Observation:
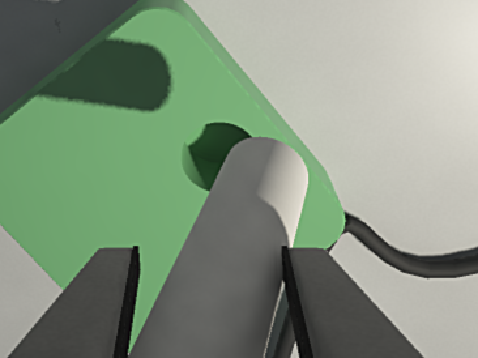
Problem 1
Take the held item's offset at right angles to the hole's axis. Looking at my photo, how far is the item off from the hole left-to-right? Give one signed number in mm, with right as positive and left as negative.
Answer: +10 mm
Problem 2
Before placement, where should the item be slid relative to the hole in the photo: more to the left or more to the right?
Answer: It should be slid more to the left.
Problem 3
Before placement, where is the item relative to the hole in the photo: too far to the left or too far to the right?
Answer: It's too far to the right.
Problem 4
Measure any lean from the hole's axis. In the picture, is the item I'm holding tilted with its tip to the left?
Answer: No
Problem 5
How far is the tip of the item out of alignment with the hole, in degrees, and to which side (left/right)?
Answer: 18 degrees, right
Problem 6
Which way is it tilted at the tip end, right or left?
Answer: right
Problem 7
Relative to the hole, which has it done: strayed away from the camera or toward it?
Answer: toward
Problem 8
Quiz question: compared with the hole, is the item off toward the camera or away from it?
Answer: Toward it
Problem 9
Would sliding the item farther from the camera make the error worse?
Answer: No
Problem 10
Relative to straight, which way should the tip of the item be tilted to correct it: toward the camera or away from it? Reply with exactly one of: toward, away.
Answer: away
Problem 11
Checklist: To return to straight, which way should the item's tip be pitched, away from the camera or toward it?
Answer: The tip should be pitched 3° away from the camera.
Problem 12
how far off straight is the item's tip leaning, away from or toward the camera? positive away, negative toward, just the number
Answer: -3°
